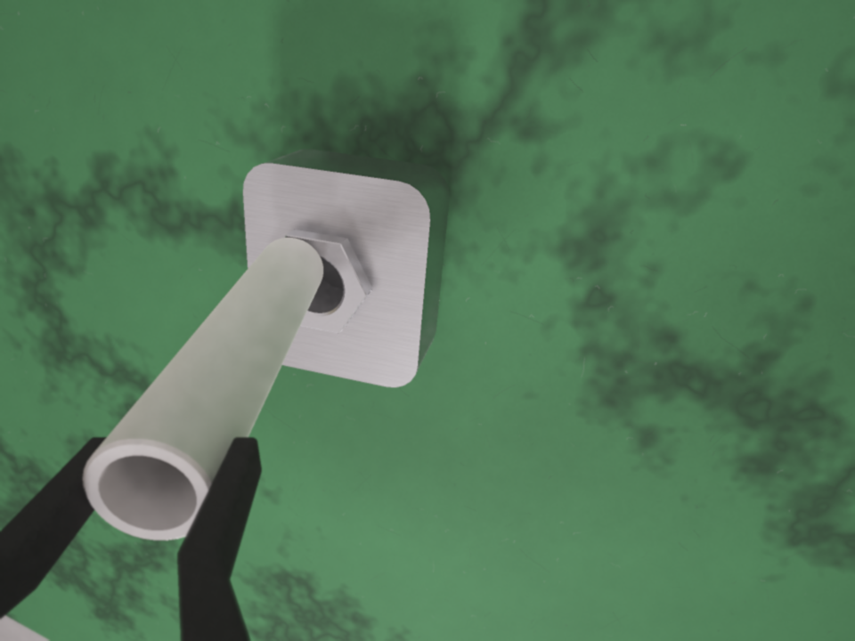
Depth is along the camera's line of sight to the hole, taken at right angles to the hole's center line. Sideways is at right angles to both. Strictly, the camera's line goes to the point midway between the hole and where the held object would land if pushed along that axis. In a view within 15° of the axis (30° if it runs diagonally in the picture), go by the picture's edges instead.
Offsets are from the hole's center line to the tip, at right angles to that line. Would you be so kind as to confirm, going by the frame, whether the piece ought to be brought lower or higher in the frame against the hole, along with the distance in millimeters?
Lower, 10 mm

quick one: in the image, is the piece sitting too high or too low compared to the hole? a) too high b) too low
a

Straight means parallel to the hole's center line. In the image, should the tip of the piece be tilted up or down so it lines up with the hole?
down

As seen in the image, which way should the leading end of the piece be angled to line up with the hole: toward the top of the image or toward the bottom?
bottom

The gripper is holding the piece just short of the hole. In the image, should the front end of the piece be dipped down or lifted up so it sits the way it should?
down

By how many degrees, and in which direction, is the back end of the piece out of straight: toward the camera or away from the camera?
11°, toward the camera

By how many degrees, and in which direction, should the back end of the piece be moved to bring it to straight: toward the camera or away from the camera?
11°, away from the camera

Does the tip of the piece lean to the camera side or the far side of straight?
It leans to the far side, by 11°.
